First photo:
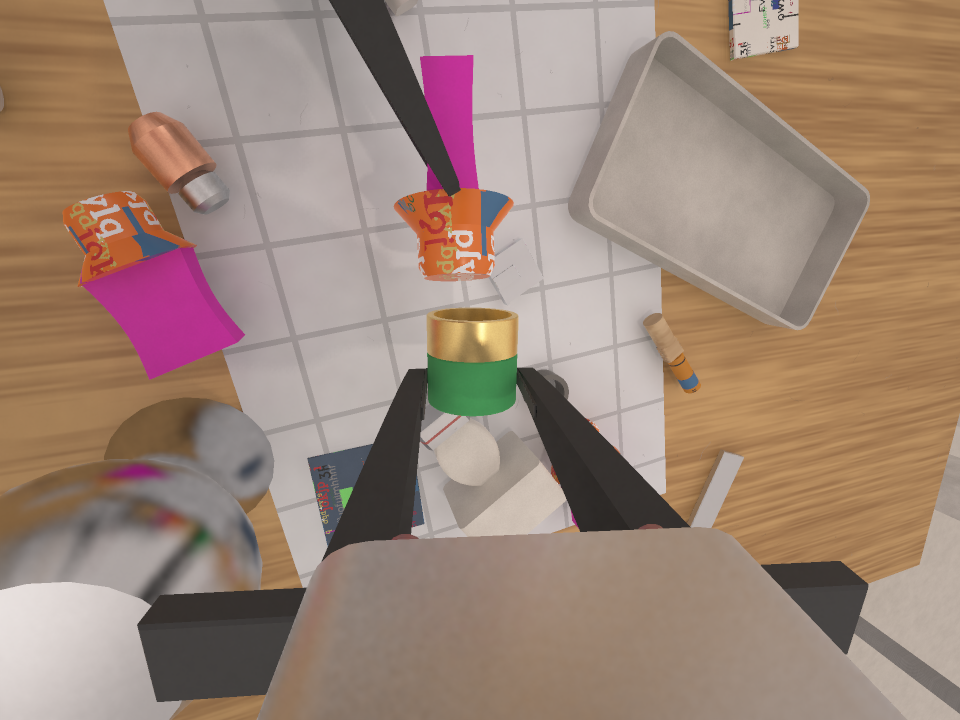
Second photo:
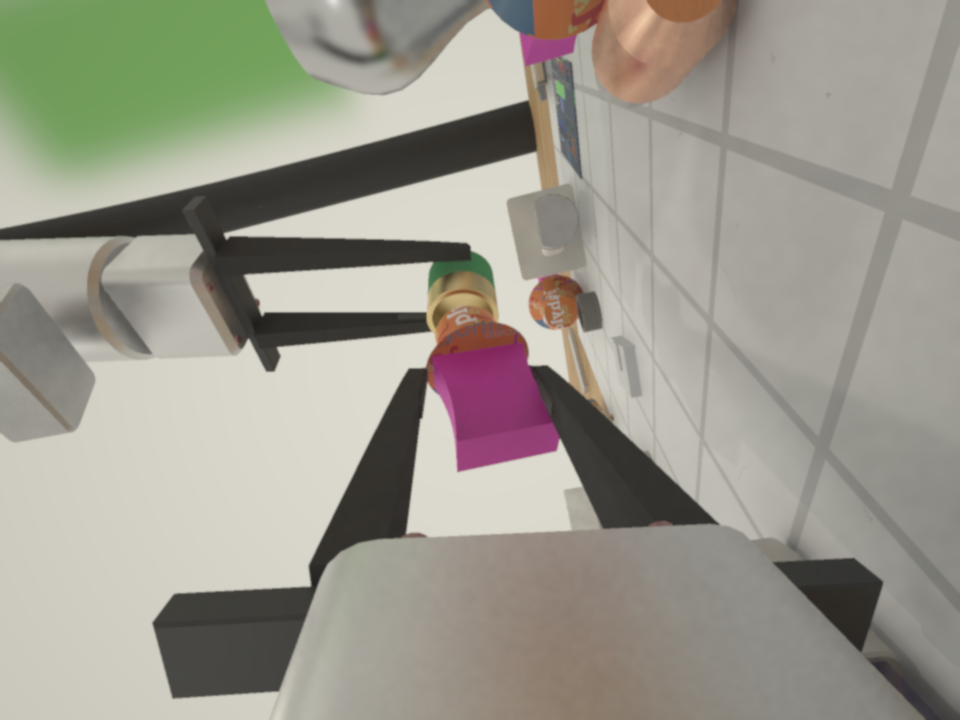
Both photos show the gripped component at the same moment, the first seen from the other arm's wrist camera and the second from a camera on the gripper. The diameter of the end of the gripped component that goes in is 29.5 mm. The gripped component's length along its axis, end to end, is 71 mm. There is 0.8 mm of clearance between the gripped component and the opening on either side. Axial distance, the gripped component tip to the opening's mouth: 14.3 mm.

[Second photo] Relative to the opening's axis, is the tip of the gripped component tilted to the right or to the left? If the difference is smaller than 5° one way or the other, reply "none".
left

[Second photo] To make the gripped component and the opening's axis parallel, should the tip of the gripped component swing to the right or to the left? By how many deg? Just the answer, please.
11° right

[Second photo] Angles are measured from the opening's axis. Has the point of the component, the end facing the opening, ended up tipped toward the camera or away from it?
Away from it

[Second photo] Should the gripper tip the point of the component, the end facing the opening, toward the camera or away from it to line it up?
Toward the camera

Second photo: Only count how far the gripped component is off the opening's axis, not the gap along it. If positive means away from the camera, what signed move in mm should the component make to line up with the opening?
+6 mm

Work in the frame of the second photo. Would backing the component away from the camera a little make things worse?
No
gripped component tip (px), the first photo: (457, 277)
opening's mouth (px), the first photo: (472, 314)
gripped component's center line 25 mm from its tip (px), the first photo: (454, 211)
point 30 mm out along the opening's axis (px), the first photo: (473, 235)
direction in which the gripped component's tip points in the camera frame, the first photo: [0.04, 1.00, 0.07]
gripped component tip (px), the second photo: (464, 327)
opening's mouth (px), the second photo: (463, 318)
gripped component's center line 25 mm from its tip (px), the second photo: (477, 362)
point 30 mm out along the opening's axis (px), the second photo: (465, 360)
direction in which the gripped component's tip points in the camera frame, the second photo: [-0.26, -0.65, 0.71]
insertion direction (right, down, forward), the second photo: [-0.06, -0.70, 0.71]
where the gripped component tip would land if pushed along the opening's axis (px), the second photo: (463, 309)
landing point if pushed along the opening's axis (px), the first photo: (457, 313)

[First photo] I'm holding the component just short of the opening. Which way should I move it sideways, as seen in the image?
Right.

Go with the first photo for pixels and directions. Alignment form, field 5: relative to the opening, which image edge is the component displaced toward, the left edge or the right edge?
Left edge
